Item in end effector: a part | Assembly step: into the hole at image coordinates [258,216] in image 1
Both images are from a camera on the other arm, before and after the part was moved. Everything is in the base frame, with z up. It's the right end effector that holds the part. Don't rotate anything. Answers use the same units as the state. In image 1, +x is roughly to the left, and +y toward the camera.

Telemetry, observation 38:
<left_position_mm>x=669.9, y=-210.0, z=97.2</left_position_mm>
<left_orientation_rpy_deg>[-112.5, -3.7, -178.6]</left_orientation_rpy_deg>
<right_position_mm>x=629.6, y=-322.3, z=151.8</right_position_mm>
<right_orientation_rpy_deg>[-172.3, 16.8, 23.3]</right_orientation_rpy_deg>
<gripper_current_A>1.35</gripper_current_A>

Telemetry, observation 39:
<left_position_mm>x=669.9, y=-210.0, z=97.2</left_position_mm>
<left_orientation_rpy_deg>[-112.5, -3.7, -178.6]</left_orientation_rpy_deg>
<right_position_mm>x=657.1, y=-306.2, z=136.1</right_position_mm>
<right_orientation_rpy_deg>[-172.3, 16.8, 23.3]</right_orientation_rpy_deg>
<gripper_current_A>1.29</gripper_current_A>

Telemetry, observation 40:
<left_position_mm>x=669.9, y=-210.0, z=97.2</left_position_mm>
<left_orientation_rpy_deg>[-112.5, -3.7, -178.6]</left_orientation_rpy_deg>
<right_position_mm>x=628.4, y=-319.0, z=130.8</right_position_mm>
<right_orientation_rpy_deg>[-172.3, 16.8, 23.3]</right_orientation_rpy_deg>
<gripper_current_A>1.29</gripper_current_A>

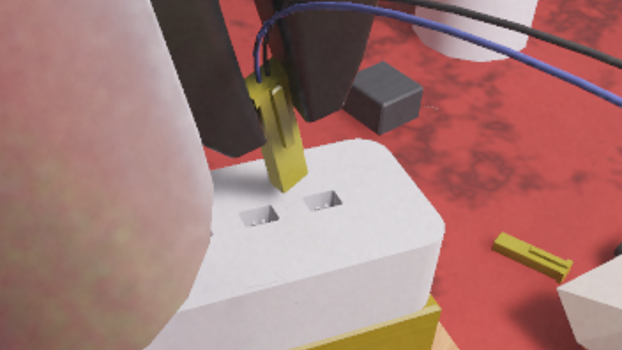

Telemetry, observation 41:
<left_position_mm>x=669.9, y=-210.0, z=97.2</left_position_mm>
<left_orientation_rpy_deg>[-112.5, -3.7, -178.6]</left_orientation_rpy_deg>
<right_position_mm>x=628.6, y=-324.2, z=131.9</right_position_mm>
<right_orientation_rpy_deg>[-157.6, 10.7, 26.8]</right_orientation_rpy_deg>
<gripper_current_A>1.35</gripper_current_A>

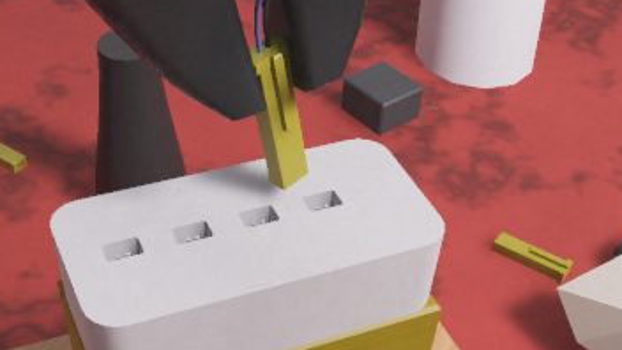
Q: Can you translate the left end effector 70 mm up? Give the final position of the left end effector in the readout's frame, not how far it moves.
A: x=669.9, y=-210.0, z=167.2
